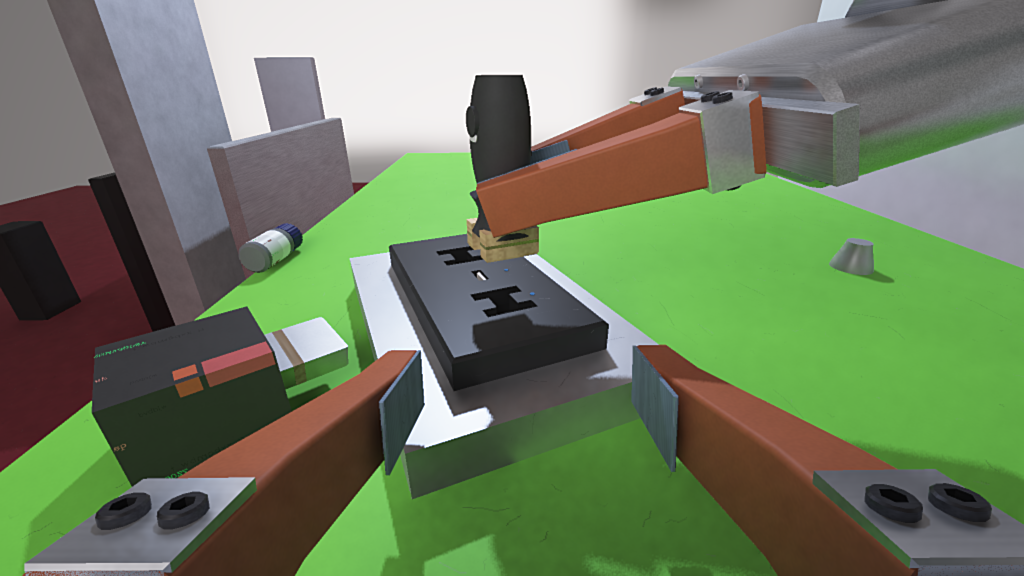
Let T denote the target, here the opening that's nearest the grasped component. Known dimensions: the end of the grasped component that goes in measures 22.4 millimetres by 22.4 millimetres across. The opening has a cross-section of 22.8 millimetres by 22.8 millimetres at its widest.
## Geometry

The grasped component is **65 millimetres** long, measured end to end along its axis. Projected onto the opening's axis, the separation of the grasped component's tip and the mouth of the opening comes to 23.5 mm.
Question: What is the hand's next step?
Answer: It's lined up and straight, so push it straight in.

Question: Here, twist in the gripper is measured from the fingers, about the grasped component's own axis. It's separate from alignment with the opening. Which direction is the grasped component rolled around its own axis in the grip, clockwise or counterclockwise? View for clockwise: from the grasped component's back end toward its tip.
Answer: counterclockwise

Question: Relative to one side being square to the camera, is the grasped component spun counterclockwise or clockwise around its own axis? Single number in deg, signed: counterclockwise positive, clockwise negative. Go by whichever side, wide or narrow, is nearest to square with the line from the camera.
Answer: 22.2

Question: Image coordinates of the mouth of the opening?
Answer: [503, 300]

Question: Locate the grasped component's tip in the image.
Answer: [502, 249]

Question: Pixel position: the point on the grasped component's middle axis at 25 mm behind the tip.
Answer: [501, 189]

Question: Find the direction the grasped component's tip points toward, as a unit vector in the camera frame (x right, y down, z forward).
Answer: [0.01, 0.90, 0.43]

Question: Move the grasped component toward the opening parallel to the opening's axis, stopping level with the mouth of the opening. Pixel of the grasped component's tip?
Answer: [503, 300]

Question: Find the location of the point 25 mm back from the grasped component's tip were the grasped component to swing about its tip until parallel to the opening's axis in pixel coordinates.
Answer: [501, 189]
